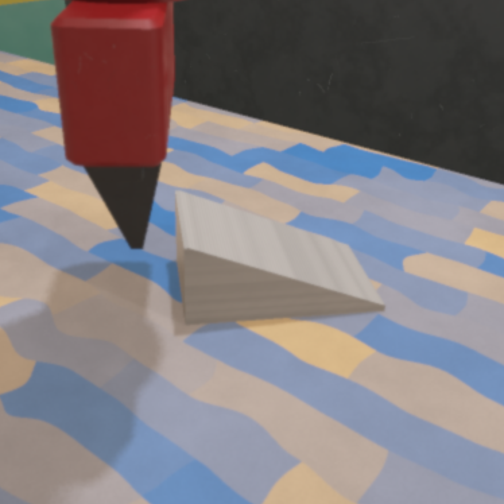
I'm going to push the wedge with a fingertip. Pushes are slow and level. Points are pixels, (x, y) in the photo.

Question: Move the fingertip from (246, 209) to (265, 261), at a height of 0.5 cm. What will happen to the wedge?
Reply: It slides, and turns clockwise by about 5° (seen from above).
